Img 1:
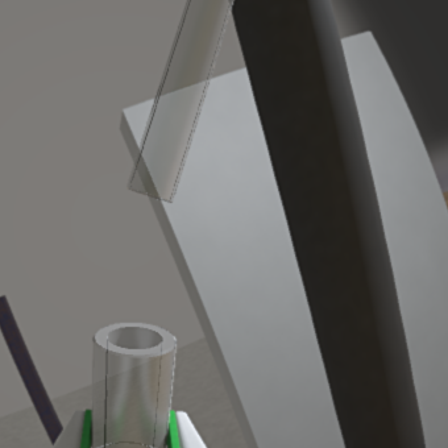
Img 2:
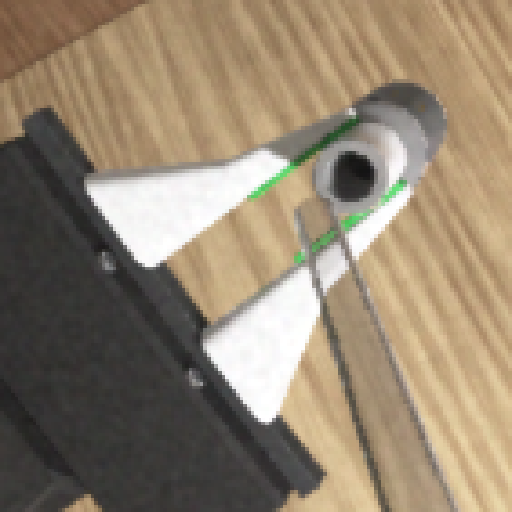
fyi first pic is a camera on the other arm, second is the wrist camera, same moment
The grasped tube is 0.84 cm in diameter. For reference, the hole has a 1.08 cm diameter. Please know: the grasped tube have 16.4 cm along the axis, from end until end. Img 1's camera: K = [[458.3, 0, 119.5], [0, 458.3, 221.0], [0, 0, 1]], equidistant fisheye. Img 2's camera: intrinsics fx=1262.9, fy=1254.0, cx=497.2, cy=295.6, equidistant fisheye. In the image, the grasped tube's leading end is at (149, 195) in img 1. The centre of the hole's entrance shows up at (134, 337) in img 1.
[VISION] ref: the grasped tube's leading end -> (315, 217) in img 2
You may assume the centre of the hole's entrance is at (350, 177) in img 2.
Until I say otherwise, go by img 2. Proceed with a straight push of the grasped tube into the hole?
No. Tilt the grasped tube's rear end 15.9° to the left and 7.8° toward the top of the picture, pivoting on its tip. Move the grasped tube 2.4 mm to the right and 3.2 mm toward the top of the picture. Then slide it straight in.
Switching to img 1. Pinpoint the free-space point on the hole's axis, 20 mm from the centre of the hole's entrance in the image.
(139, 236)
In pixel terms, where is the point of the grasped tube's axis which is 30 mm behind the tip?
(198, 38)
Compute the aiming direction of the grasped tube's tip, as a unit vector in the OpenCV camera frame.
[-0.31, 0.95, 0.02]
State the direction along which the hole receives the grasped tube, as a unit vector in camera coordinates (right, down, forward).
[-0.04, 0.99, 0.17]
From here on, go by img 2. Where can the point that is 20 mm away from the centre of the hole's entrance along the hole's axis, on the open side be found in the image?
(334, 193)
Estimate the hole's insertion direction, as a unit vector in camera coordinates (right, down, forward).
[0.04, -0.25, 0.97]
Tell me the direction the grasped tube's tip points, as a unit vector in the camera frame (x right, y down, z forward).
[-0.24, -0.37, 0.90]
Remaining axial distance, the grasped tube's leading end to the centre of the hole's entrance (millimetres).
28.0 mm
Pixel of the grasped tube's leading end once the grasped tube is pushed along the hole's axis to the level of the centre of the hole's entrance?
(339, 192)
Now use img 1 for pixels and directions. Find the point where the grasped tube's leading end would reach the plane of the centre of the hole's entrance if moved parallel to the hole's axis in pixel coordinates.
(141, 346)
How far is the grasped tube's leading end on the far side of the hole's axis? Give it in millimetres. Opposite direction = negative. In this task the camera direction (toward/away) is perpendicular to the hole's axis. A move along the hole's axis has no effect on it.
-3.8
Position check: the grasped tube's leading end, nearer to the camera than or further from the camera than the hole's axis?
nearer
